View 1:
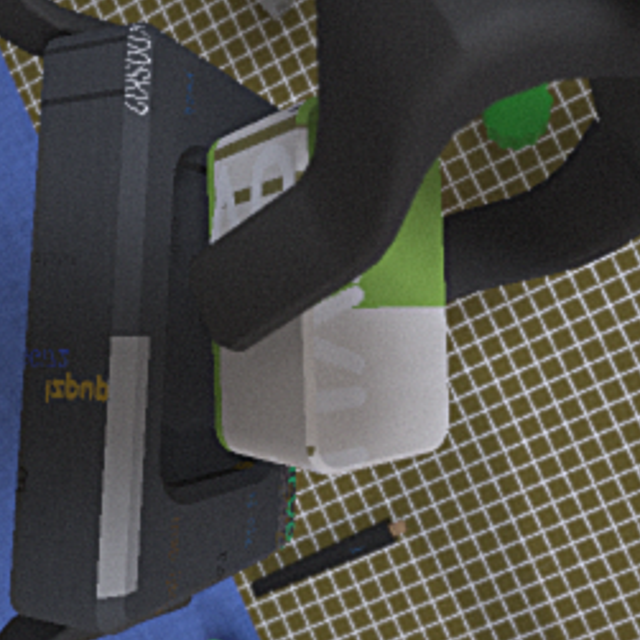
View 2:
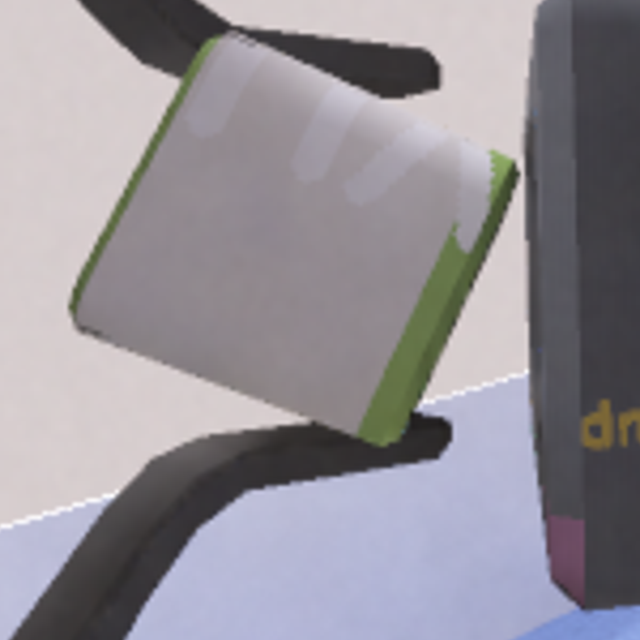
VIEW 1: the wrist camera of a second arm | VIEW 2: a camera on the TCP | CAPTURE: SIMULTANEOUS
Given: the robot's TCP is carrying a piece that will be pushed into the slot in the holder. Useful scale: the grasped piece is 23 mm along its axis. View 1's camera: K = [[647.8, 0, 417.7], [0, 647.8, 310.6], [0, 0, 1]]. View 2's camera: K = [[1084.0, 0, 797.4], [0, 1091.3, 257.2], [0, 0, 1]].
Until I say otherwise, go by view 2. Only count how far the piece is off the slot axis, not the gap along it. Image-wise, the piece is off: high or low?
Low

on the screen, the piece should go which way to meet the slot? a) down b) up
b

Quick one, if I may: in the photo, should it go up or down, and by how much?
Up, 3 mm

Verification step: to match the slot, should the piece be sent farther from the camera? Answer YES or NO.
YES

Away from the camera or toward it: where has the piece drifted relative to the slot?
Toward it

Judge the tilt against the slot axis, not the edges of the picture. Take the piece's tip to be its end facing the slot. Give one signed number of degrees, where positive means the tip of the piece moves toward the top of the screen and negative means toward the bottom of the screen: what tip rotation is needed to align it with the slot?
25

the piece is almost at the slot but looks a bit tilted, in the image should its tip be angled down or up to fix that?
its tip should be angled up.

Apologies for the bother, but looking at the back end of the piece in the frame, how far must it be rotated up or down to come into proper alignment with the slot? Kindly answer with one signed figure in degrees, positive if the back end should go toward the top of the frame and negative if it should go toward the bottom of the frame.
-25°
